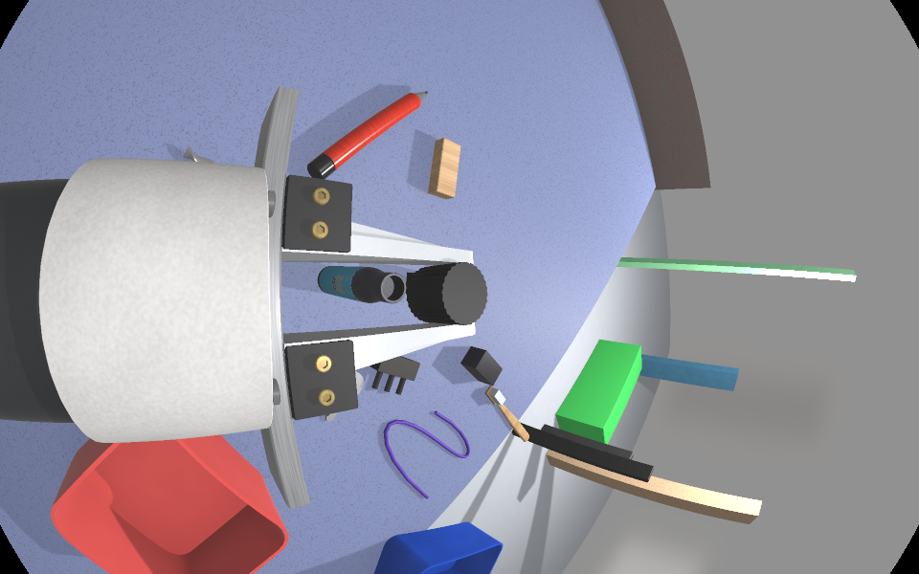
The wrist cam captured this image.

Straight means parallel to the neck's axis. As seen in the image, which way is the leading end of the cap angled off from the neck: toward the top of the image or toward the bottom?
bottom
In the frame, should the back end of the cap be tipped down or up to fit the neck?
down
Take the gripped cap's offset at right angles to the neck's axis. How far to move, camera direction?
10.0 mm away from the camera.
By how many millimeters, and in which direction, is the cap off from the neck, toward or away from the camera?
10.0 mm toward the camera
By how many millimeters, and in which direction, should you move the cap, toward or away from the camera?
10.0 mm away from the camera
